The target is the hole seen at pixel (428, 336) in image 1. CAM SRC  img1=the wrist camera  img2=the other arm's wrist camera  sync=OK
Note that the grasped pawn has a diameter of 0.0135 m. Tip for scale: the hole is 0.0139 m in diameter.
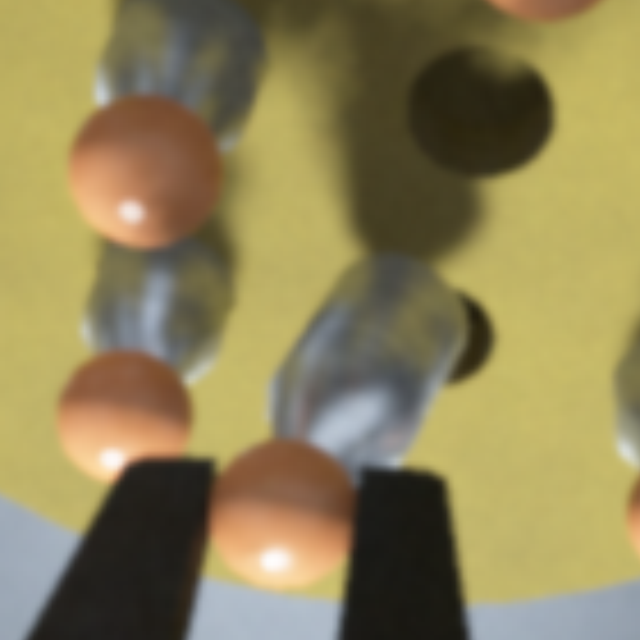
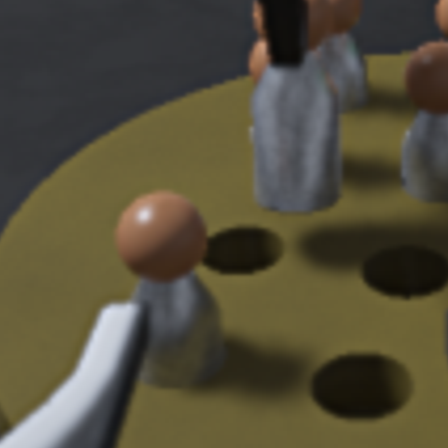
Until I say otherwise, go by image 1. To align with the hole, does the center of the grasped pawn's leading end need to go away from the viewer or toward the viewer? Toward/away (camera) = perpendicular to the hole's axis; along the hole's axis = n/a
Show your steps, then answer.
Image 1: leading end at [401, 310], hole at [428, 336]
Image 2: leading end at [298, 201], hole at [241, 249]
Let g be the gap along the axis, d the offset away from image 1's camera, and s the offset to the right in image 1
s ≈ -2.9 mm
In image 1 it looks -2.2 mm out along the axis: 0.62 g + 0.79 d + 0.01 s = -2.2
In image 2 it looks 9.5 mm across the axis (right is positive): -0.95 d - 0.3 s = 9.5
Solving: g = 8.1 mm, d = -9.1 mm
Answer: Away
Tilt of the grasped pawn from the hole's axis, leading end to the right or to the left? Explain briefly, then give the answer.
Leading end at [401, 310]
30 mm back along its center line: [281, 518]
If it were straight, that would be at [374, 533]
The difference has a component of 94.7 px to the left
At about 12.42 px/mm, that's 94.7 / 12.42 = 7.6 mm
Its tail end leans asin(7.6 / 30) = 15° that way, so its leading end points to the right
Answer: Right
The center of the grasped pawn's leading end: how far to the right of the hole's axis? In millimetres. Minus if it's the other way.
-2.9
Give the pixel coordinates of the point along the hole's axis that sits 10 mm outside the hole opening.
[421, 399]
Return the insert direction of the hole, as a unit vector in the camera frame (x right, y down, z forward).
[0.00, -0.65, 0.76]
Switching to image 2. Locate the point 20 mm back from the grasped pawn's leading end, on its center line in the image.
[295, 75]
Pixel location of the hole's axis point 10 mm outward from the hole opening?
[236, 196]
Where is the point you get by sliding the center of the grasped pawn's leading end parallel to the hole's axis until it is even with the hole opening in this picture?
[301, 243]
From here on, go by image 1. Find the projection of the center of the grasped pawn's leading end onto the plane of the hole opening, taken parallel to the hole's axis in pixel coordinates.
[407, 262]
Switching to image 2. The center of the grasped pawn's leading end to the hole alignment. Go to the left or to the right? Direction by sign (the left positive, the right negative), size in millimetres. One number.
9.5
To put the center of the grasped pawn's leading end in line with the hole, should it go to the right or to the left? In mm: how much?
Left, 9.5 mm
